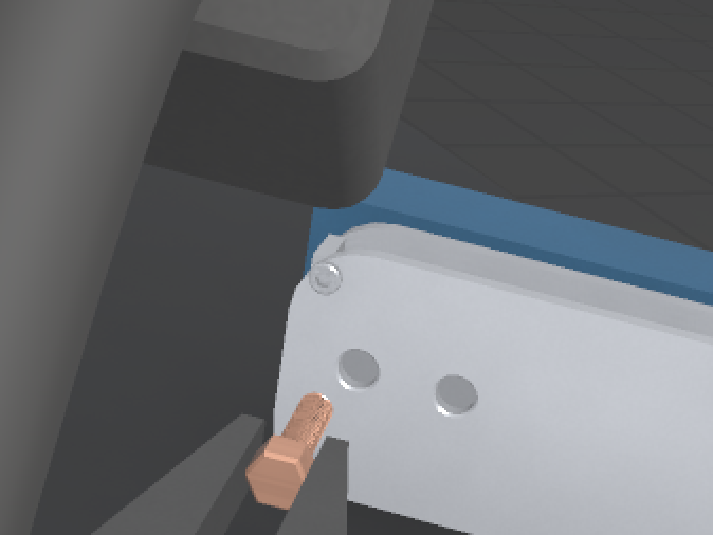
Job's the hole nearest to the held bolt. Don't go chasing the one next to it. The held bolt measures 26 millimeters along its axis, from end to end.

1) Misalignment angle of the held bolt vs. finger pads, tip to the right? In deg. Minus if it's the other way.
0
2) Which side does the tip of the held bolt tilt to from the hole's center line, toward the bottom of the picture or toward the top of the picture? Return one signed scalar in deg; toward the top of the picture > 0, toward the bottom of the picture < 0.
+2
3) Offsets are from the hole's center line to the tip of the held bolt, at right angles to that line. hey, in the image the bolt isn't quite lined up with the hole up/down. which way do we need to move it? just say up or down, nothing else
up
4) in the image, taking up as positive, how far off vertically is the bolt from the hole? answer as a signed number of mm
-1.6 mm
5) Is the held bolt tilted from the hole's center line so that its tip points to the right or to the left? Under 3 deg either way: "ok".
ok
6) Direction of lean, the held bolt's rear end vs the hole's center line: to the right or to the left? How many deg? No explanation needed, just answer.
2 deg right
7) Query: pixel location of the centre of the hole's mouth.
(357, 370)
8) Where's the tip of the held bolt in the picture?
(316, 408)
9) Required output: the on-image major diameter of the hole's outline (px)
41
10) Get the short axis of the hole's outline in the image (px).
36
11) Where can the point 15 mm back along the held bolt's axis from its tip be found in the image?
(293, 450)
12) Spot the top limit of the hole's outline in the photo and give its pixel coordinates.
(356, 351)
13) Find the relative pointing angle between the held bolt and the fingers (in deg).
0
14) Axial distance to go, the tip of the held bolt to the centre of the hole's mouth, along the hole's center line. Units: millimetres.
12.8 mm
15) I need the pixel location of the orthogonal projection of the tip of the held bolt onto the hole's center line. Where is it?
(338, 401)
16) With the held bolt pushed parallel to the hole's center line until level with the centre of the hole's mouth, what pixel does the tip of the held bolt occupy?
(336, 377)
